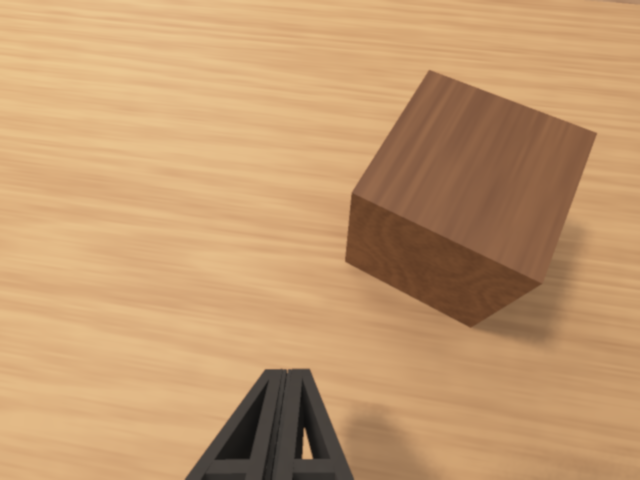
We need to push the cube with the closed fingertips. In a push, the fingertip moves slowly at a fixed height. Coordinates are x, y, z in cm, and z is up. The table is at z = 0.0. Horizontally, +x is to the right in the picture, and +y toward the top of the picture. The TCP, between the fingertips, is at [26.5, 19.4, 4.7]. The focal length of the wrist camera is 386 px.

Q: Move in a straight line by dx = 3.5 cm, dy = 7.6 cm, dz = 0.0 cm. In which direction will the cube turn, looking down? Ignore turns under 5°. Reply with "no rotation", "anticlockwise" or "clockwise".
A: clockwise

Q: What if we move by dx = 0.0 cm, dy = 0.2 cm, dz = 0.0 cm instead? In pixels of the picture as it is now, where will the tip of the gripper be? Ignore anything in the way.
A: [287, 384]

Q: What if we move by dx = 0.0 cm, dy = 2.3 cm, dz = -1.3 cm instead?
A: [295, 313]
